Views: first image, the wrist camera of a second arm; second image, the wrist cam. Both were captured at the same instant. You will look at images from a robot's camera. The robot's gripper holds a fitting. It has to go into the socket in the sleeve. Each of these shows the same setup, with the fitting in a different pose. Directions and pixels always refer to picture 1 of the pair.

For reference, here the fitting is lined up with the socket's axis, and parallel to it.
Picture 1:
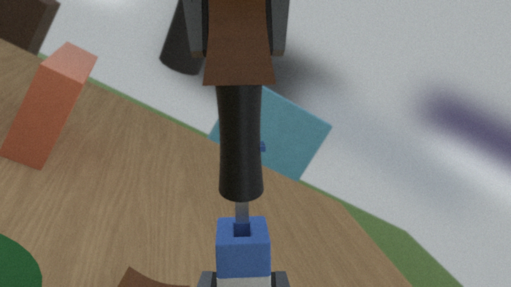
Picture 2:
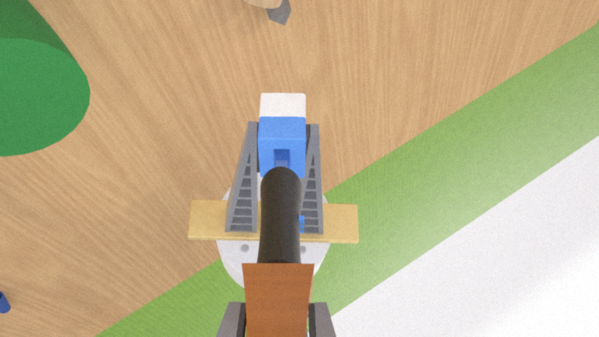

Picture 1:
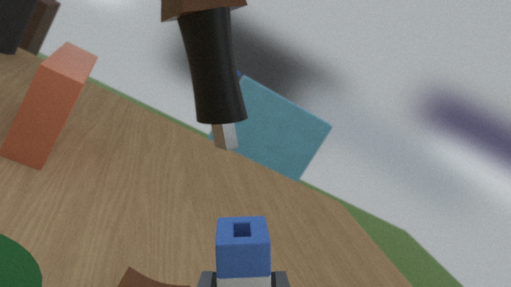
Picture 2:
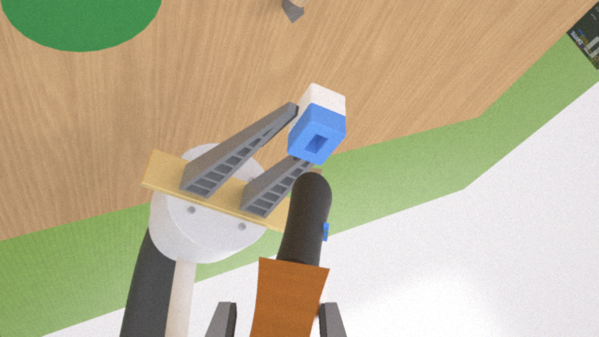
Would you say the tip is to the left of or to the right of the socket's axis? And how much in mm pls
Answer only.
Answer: left, 4.5 mm
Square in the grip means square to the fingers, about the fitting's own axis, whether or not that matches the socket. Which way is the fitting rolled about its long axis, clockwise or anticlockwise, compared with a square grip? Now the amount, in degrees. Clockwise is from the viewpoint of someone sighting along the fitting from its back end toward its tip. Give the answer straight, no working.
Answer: clockwise, 0.3°
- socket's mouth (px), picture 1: (242, 229)
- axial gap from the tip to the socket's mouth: 25.8 mm

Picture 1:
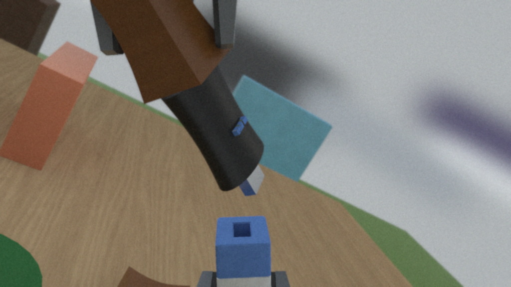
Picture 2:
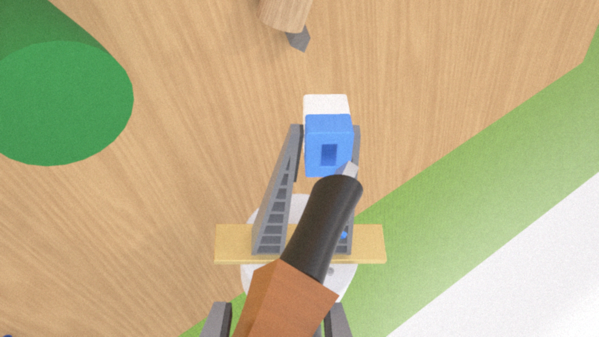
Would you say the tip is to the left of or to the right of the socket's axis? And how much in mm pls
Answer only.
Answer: right, 4.7 mm
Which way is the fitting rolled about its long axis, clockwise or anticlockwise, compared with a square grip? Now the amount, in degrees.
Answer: clockwise, 24.0°
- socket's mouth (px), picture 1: (242, 229)
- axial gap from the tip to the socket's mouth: 12.8 mm

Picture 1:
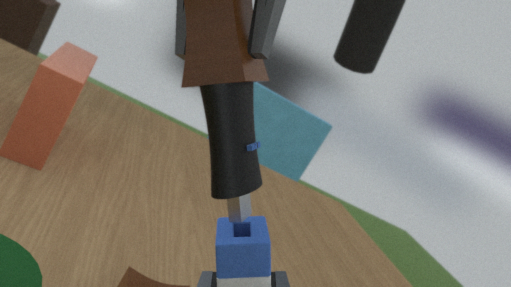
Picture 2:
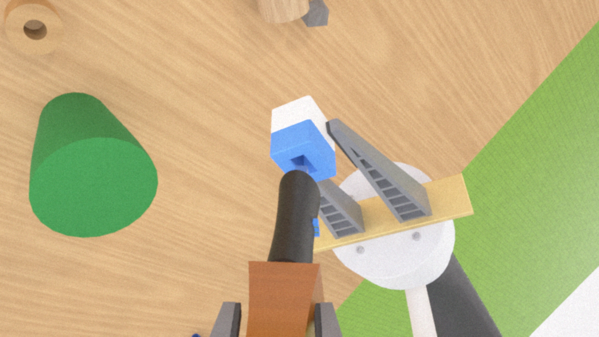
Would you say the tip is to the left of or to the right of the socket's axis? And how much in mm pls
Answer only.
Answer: left, 0.4 mm
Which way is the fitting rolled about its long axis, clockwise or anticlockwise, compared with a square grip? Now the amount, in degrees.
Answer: anticlockwise, 6.5°
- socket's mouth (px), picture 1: (242, 229)
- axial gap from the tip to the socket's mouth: 3.8 mm

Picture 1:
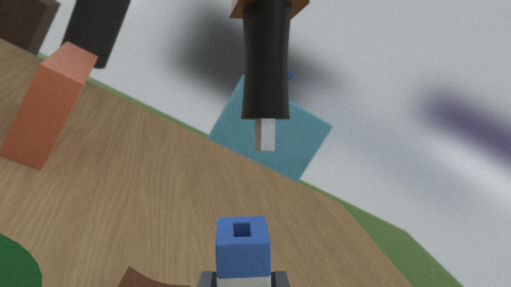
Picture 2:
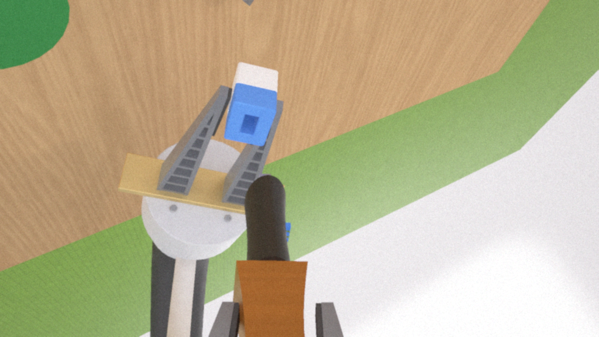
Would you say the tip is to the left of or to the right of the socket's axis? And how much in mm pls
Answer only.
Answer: right, 7.6 mm
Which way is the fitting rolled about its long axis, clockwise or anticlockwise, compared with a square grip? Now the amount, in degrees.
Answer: clockwise, 7.1°
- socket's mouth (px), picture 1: (242, 229)
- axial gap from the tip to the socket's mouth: 26.6 mm

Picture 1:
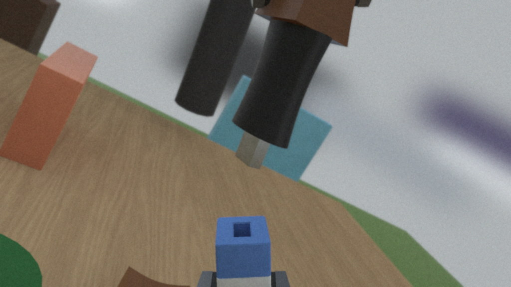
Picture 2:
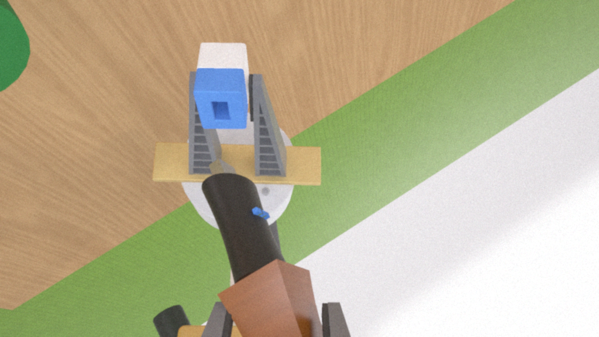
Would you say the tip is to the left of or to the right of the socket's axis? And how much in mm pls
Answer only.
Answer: right, 2.1 mm
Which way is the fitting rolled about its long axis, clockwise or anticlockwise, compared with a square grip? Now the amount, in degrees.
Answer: anticlockwise, 27.9°
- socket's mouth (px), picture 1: (242, 229)
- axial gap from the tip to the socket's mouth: 22.9 mm
